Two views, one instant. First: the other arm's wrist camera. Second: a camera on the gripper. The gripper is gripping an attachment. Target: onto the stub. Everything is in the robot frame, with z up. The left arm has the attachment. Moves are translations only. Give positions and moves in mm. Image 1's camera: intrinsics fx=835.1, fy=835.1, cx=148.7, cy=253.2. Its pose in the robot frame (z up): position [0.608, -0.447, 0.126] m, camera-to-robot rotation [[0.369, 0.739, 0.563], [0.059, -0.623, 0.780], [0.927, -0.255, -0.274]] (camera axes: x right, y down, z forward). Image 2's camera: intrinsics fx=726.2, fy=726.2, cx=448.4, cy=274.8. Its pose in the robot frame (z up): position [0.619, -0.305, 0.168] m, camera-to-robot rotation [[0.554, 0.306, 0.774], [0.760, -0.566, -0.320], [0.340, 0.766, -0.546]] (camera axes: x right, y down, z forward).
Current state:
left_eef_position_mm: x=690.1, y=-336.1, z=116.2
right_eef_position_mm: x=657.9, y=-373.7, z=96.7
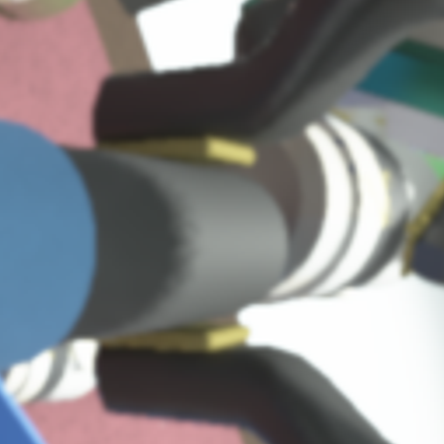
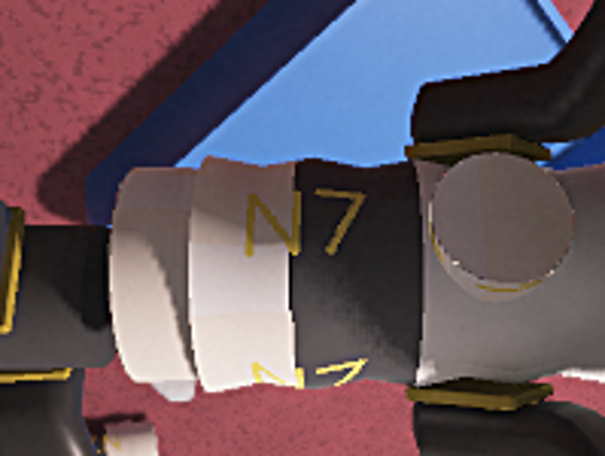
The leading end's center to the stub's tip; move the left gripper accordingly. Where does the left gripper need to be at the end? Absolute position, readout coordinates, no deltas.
x=690.8, y=-343.5, z=114.0
